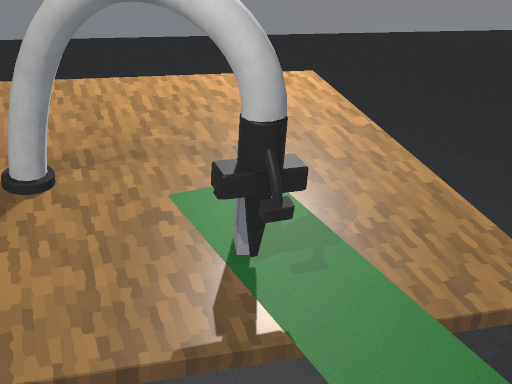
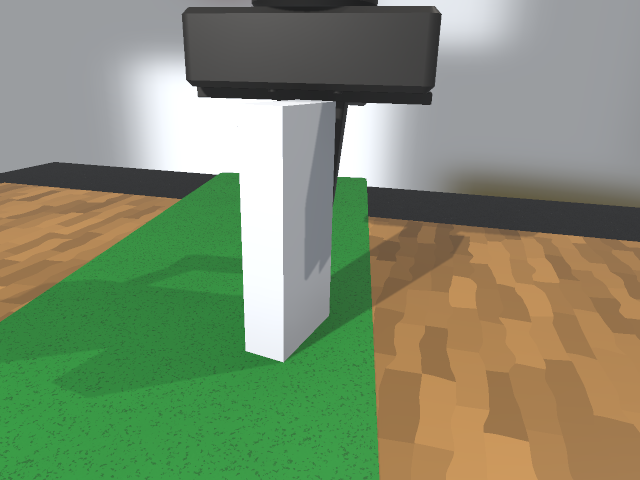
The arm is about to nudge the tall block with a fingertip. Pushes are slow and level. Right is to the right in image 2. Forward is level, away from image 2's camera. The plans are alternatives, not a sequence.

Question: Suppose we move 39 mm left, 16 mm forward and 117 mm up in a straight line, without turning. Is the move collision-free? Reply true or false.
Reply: true

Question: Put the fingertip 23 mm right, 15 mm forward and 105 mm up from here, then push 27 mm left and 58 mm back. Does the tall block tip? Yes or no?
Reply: Yes

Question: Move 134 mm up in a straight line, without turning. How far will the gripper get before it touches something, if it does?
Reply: All the way

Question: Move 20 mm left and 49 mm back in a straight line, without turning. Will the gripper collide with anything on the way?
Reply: Yes.
